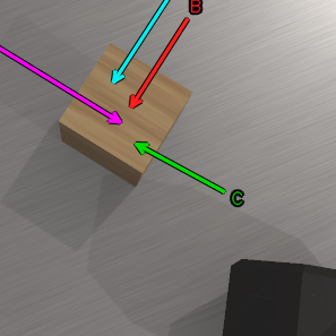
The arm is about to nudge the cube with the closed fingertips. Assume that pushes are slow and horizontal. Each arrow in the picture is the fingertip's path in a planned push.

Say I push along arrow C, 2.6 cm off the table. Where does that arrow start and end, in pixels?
From (223, 191) to (136, 144)

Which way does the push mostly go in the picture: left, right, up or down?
left

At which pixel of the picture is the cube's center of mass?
(123, 118)

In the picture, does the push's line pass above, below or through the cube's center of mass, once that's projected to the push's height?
Below it

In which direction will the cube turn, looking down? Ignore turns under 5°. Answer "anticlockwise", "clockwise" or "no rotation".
clockwise
